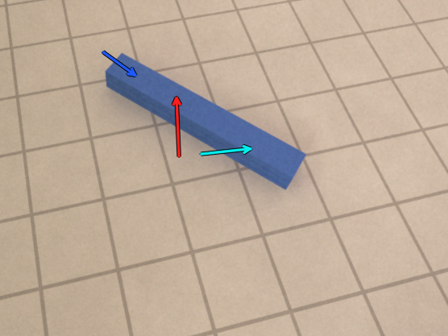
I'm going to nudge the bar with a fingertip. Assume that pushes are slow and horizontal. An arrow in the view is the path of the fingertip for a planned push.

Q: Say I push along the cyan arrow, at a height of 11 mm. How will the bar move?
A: It slides, and turns counterclockwise by about 10° (seen from above).
